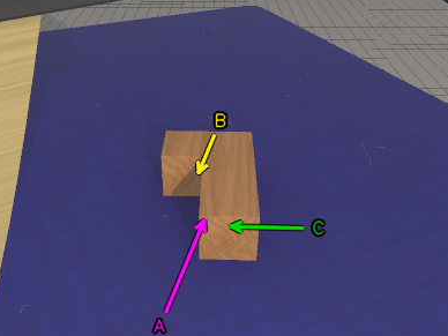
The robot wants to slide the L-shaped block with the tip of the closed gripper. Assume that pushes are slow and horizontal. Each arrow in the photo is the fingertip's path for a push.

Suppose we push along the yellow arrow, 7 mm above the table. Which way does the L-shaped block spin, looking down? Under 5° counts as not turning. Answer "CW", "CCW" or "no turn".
CCW
